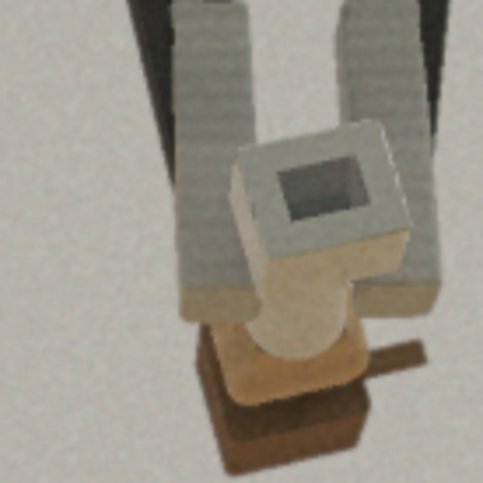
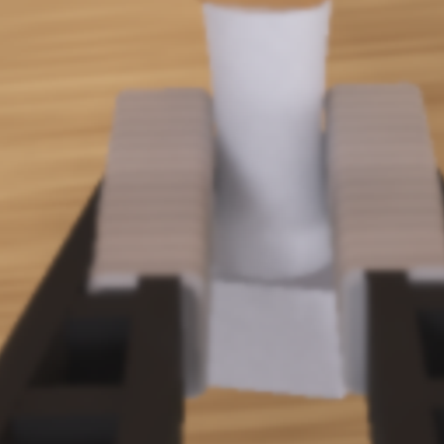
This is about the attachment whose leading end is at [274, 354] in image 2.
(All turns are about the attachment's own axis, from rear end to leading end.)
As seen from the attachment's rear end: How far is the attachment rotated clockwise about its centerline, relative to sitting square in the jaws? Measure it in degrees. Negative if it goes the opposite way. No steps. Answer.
12
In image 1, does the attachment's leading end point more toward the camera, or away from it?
toward
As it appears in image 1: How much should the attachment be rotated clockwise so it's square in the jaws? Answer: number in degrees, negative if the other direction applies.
12
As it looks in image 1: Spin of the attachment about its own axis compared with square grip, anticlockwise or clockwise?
anticlockwise
